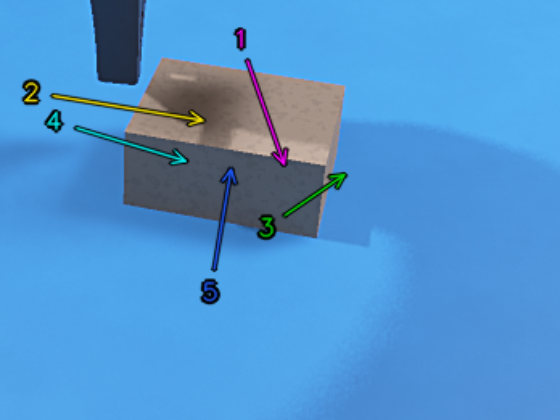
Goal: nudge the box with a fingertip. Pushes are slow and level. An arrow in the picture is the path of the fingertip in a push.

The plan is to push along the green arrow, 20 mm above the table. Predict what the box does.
It slides, and turns counterclockwise by about 25° (seen from above).
